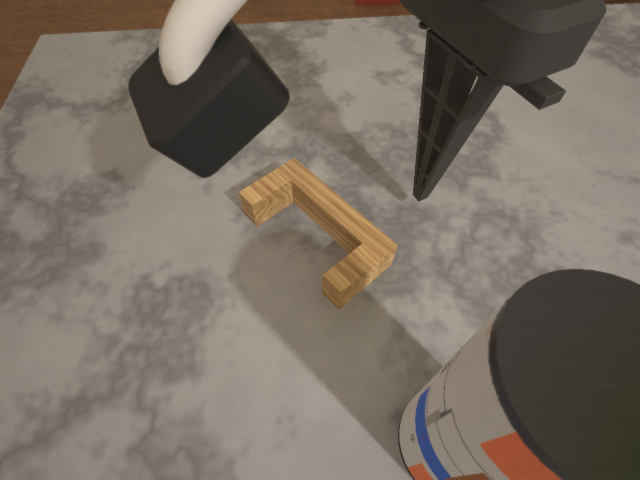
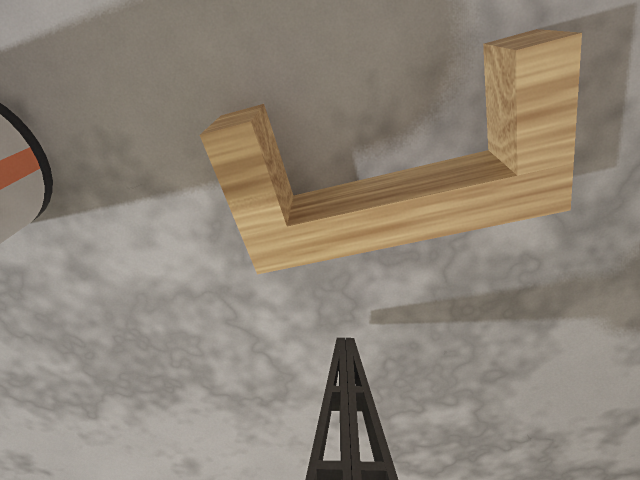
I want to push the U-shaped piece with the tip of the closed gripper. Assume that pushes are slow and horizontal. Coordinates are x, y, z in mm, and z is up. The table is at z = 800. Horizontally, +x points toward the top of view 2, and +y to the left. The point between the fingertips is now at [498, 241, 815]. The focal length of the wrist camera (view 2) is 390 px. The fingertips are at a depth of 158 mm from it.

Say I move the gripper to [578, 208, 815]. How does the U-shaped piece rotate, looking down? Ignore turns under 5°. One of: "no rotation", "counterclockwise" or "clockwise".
counterclockwise

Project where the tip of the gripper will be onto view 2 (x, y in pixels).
[464, 153]

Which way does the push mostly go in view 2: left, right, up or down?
up

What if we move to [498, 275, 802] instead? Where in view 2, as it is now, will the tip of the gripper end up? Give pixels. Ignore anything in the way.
[266, 321]

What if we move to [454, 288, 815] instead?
[241, 411]

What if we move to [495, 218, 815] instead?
[402, 351]

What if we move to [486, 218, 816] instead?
[399, 368]
